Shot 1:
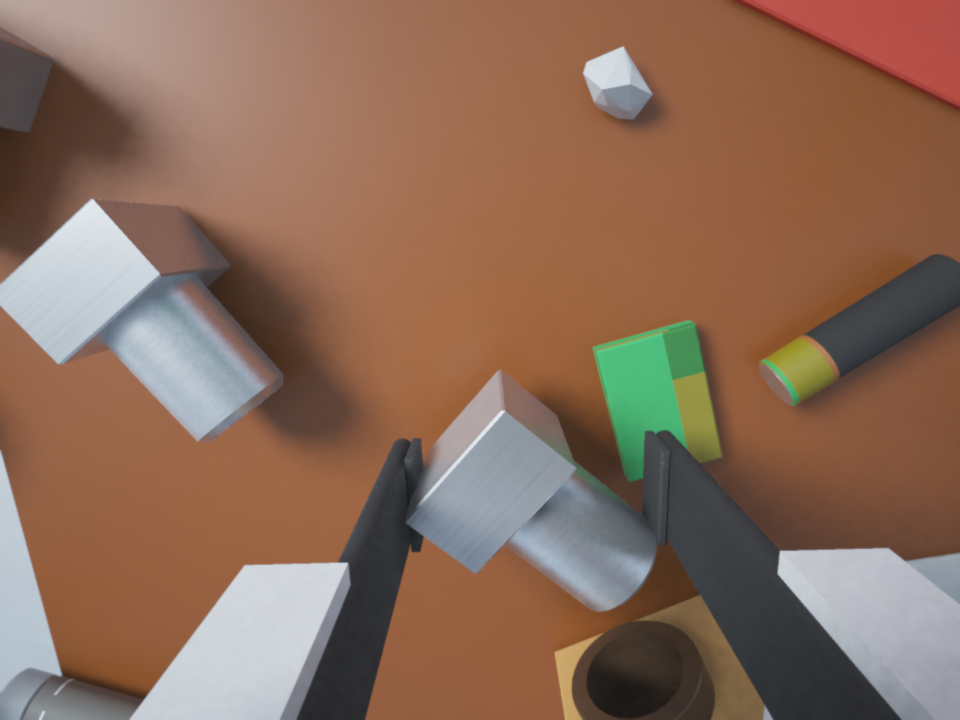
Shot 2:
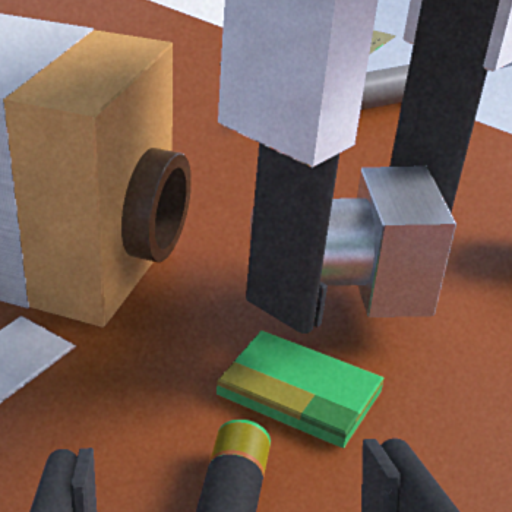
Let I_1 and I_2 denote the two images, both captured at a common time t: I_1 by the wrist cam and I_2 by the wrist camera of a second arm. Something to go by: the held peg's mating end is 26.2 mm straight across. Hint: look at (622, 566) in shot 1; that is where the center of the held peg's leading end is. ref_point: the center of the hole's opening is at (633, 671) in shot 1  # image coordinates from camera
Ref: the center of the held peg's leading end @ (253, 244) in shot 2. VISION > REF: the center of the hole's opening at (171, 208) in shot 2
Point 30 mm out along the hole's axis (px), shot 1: (588, 582)
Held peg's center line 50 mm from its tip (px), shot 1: (468, 446)
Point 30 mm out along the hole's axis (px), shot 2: (260, 228)
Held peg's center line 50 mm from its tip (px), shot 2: (419, 240)
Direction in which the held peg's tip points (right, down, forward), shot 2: [-1.00, 0.02, 0.01]
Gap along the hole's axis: 30.9 mm
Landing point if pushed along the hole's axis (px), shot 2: (159, 222)
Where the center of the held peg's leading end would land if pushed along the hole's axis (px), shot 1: (667, 660)
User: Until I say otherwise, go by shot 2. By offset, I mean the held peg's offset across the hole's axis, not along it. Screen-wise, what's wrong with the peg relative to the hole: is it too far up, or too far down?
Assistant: It's too far down on the screen.
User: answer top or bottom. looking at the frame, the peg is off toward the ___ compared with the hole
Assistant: bottom
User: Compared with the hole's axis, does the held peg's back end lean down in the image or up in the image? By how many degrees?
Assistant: Up, 14°
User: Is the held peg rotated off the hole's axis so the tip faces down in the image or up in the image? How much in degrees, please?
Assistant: Down, 14°
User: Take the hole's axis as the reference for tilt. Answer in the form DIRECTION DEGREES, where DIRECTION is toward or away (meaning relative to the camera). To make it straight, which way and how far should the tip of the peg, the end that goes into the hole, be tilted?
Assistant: away 20
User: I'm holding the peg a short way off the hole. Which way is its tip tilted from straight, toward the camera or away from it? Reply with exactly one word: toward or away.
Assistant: toward
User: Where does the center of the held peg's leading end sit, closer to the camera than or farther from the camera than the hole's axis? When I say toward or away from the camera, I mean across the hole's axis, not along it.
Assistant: Closer
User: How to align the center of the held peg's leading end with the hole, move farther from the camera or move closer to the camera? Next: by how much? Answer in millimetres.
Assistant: Farther, 8.0 mm
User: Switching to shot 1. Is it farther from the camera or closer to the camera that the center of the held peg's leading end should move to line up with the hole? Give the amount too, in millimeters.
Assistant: Farther, 1.1 mm
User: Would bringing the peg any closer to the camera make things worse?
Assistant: Yes
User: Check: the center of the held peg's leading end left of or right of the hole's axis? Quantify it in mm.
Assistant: Right, 9.4 mm
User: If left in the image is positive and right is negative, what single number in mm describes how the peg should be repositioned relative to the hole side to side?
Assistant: +9.4 mm
